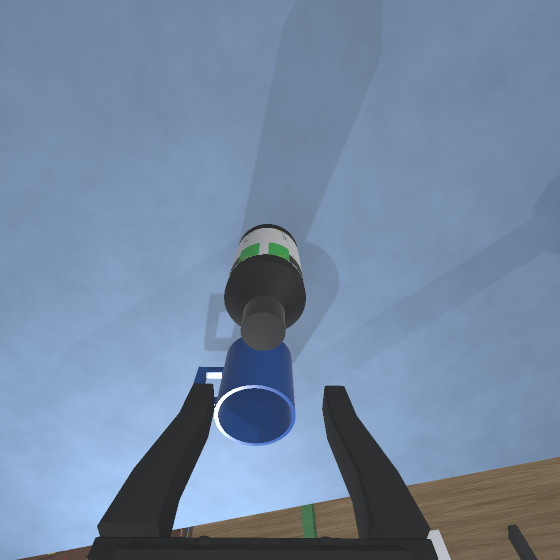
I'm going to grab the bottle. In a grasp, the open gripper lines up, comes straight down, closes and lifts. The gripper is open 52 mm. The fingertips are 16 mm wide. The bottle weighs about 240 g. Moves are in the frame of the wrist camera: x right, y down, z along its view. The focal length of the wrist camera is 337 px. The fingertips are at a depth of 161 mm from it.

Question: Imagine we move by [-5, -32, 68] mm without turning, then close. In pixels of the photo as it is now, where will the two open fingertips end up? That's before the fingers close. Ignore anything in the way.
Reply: [226, 314] and [303, 315]

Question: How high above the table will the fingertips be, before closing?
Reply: 124 mm

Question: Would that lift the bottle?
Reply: Yes.

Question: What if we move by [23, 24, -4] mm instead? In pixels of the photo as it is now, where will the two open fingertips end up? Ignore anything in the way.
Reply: [261, 451] and [372, 452]

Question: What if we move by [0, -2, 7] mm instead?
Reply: [217, 386] and [321, 388]

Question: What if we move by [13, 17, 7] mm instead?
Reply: [242, 425] and [347, 427]

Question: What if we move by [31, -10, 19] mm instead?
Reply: [279, 365] and [376, 367]
